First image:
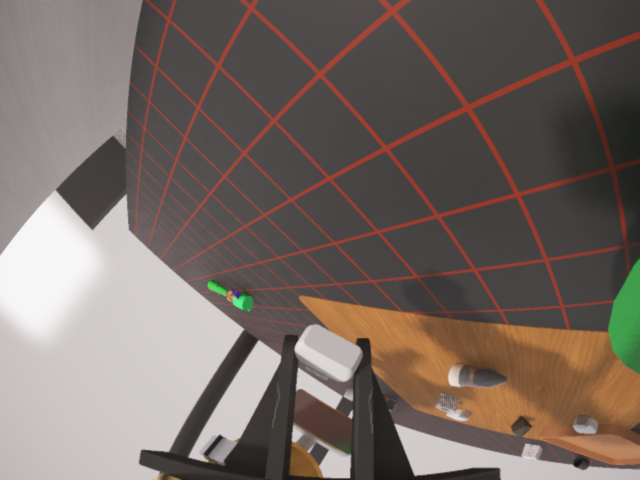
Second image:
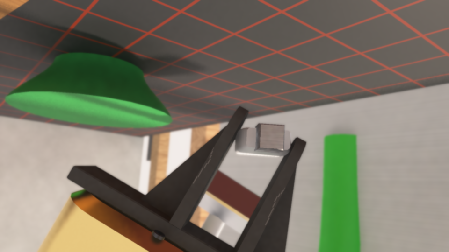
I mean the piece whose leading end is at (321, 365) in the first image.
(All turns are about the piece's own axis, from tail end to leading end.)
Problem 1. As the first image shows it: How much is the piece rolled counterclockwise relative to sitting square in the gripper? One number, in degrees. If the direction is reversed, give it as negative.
-26

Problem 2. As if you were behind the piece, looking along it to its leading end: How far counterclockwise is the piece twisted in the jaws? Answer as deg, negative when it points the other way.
-26
